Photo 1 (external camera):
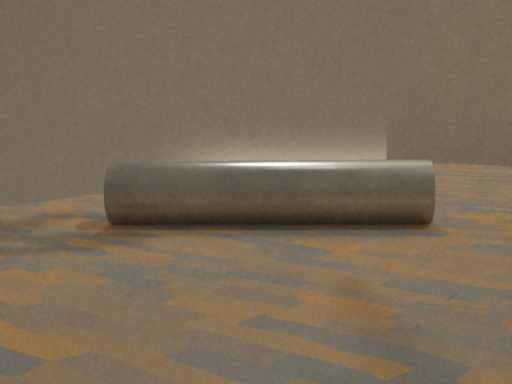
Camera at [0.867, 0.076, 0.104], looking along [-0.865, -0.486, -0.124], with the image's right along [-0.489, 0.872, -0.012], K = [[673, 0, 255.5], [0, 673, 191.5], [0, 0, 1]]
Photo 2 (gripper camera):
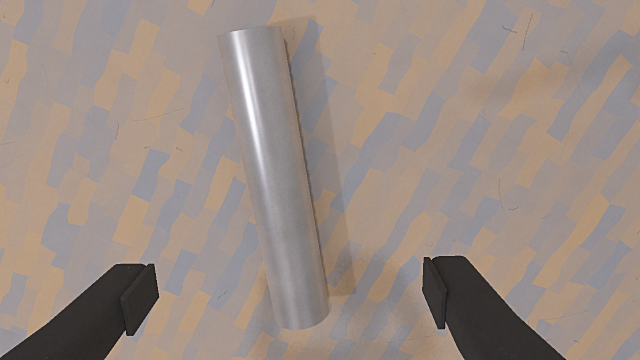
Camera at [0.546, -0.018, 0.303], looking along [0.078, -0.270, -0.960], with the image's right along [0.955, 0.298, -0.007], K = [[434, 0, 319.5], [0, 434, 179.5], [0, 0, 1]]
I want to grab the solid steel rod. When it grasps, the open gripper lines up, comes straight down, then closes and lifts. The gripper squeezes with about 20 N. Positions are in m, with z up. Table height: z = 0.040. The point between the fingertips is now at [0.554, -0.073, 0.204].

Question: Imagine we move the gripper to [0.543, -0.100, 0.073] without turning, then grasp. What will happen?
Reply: It slips out of the fingers as they lift.

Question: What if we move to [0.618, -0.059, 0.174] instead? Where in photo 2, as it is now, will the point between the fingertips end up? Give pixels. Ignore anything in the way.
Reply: [498, 245]

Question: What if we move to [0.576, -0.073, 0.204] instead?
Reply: [373, 300]

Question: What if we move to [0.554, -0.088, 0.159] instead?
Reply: [287, 249]
